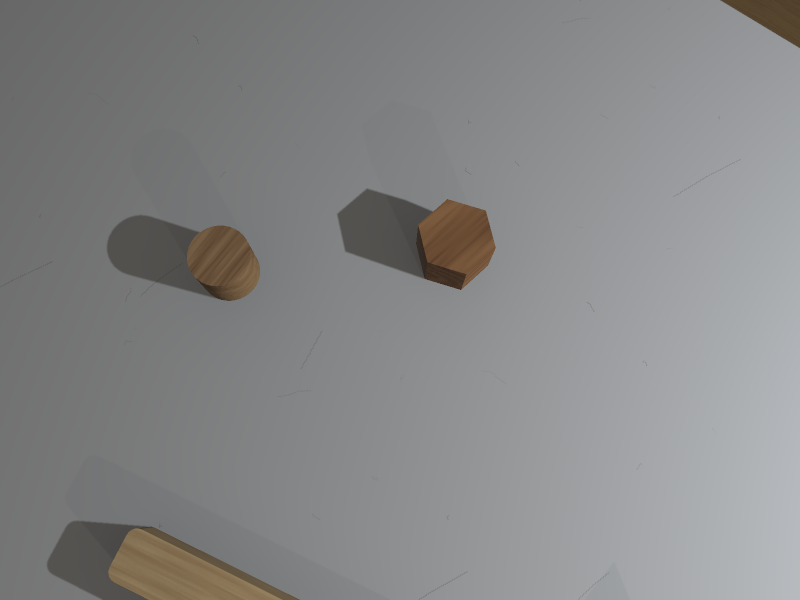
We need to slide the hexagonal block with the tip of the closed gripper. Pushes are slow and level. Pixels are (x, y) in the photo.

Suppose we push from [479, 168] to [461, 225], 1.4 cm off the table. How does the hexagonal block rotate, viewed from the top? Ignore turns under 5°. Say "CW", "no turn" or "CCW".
no turn
